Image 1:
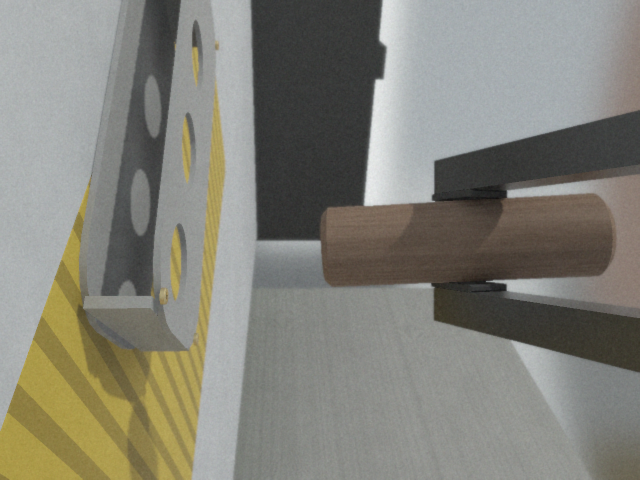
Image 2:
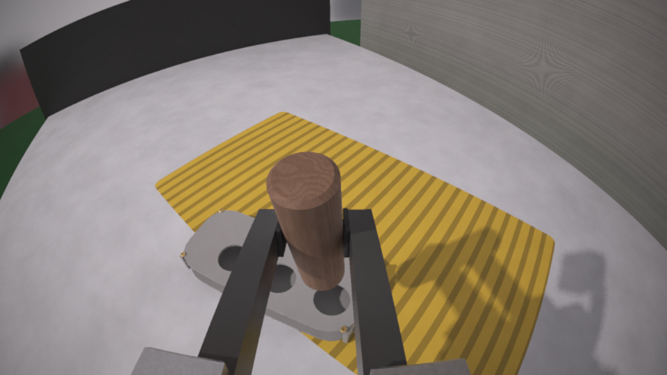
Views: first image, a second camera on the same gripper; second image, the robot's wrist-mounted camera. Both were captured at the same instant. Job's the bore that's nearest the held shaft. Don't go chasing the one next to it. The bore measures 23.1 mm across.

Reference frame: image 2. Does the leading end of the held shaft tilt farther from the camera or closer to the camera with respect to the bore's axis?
Farther

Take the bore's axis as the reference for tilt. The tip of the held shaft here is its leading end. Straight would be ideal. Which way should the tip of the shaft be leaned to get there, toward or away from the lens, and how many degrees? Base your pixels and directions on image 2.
Toward the lens, 10°

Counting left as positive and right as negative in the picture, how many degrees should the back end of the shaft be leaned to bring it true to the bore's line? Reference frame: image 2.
-3°

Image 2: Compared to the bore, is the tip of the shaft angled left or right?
Right.

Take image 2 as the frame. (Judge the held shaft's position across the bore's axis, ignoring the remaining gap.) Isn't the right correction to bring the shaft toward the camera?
No

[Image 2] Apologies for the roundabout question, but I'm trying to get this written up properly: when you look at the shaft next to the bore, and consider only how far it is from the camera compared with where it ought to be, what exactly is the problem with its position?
It's too close to the camera
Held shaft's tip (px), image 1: (324, 247)
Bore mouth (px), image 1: (179, 263)
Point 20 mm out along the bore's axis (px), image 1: (250, 263)
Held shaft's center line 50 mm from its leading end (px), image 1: (507, 238)
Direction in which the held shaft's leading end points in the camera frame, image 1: [-0.99, 0.05, 0.10]
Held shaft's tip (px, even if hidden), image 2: (322, 271)
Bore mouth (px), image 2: (331, 298)
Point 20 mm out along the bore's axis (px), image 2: (331, 283)
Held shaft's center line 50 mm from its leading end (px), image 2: (311, 218)
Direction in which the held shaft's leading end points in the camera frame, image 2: [0.05, 0.61, 0.79]
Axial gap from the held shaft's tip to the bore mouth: 41 mm
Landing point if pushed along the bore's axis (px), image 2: (324, 305)
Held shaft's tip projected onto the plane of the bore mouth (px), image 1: (176, 247)

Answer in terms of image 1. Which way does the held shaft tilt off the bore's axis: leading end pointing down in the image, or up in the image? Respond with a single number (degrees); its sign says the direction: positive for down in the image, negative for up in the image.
3
